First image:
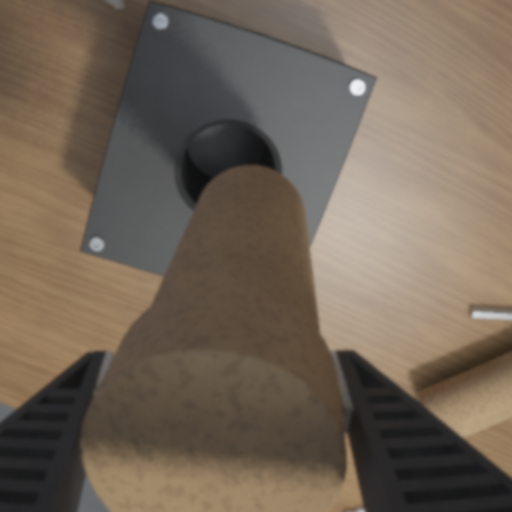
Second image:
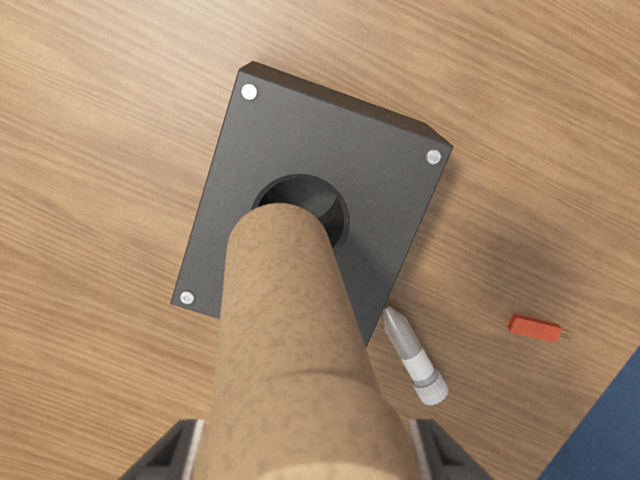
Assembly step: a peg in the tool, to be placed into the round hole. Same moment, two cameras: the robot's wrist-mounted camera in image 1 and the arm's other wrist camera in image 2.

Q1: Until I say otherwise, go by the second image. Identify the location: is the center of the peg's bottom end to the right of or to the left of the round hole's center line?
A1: Left

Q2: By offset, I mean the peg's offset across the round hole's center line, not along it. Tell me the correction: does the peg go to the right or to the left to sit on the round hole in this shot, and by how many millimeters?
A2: To the right, 5.8 millimeters

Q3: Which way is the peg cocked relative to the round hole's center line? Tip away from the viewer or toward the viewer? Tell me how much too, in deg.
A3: Toward, 1°

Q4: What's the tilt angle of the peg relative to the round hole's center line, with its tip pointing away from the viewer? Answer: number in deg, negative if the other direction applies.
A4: -1

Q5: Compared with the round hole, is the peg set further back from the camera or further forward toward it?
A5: Further forward

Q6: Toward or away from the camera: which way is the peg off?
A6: Toward the camera

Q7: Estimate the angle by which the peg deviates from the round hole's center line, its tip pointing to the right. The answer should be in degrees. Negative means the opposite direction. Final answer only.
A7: -6
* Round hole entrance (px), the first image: (228, 172)
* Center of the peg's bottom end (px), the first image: (250, 219)
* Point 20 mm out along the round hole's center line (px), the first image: (229, 189)
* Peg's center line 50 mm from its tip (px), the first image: (239, 294)
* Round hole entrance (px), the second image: (299, 222)
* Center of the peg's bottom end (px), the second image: (278, 252)
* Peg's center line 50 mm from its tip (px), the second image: (289, 345)
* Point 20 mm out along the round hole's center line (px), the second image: (298, 242)
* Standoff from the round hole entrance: 37.2 mm
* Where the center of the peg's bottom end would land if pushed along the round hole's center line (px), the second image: (284, 213)
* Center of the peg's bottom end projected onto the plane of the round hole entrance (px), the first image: (245, 182)
